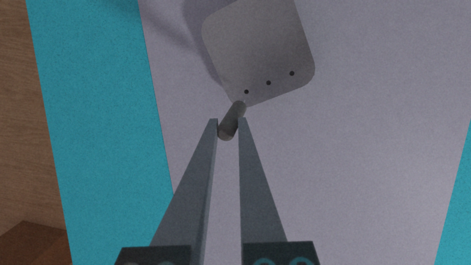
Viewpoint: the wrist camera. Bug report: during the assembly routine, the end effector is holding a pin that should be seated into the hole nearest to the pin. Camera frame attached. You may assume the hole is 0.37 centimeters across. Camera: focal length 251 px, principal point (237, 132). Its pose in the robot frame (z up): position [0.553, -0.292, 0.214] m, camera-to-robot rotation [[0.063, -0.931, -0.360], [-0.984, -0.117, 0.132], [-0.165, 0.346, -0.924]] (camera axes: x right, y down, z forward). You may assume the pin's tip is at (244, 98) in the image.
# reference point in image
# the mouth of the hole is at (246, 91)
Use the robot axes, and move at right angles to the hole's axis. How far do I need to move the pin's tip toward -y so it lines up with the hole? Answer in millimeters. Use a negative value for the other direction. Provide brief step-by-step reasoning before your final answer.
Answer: Move to the right ≈ 0.1 mm, along [0.06, -1.00, 0.00]
Move toward the bottom of the picture ≈ -2.9 mm, along [-1.00, -0.06, 0.00]
y: 0.1 × -1.0 + -2.9 × -0.06 = 0.1 mm
Answer: -0.1
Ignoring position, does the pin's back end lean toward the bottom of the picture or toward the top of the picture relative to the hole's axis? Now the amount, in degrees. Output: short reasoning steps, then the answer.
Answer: Tip at (244, 98)
50 mm back along its center line: (228, 126)
If it were straight, that would be at (231, 118)
The difference has a component of 8.9 px toward the bottom of the picture
At about 1.67 px/mm, that's 8.9 / 1.67 = 5.3 mm
Its back end leans asin(5.3 / 50) = 6° that way, so its tip points toward the top of the picture
Answer: 6° down
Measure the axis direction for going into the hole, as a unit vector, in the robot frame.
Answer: [0.00, 0.00, -1.00]
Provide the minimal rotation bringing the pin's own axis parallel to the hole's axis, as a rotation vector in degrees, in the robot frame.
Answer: [2, 6, 0]
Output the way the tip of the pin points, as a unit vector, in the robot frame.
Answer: [0.11, -0.03, -0.99]
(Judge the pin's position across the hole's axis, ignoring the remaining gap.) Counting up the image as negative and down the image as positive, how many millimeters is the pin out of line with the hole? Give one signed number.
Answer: +2.9 mm
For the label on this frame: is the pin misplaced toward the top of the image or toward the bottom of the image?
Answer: Bottom
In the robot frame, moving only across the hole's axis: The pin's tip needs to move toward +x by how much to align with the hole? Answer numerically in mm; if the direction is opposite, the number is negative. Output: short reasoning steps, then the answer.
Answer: Move to the right ≈ 0.1 mm, along [0.06, -1.00, 0.00]
Move toward the bottom of the picture ≈ -2.9 mm, along [-1.00, -0.06, 0.00]
x: 0.1 × 0.06 + -2.9 × -1.0 = 2.9 mm
Answer: 2.9
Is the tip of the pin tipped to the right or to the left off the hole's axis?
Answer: Right
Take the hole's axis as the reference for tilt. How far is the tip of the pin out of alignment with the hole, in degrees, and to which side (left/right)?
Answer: 2 degrees, right
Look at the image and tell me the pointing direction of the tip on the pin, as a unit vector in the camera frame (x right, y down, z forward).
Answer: [0.20, -0.44, 0.87]
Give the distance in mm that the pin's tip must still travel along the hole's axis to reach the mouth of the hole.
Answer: Hard to tell from nearly end-on: about 0 to 16 mm. A look from the side would settle it.
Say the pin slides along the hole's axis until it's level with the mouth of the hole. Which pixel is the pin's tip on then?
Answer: (246, 95)
